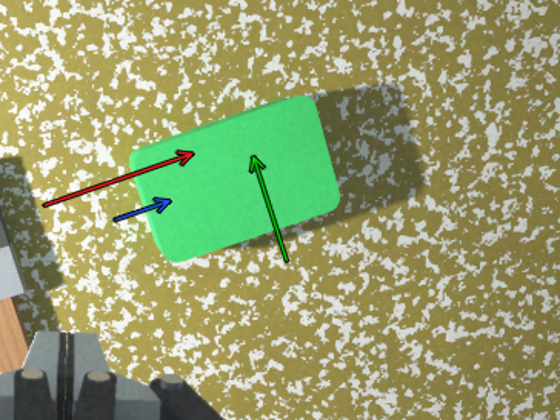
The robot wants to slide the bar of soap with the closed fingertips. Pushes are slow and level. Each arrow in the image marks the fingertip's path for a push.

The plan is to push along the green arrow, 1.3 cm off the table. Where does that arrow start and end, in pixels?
From [286, 260] to [253, 157]

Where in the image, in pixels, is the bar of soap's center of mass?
[230, 178]

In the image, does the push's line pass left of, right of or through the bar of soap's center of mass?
Right of it

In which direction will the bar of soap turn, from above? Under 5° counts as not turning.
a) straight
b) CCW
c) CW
b
